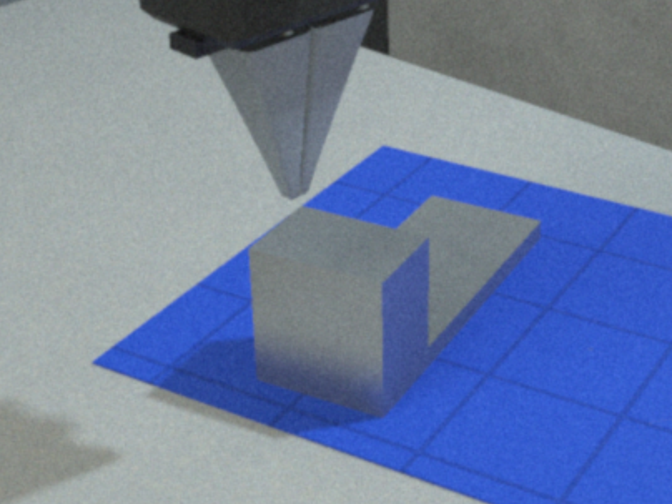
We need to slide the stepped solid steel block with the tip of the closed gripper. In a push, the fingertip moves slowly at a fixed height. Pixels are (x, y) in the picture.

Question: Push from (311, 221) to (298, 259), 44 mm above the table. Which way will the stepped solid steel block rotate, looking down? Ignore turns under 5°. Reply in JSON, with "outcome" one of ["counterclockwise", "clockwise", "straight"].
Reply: {"outcome": "counterclockwise"}
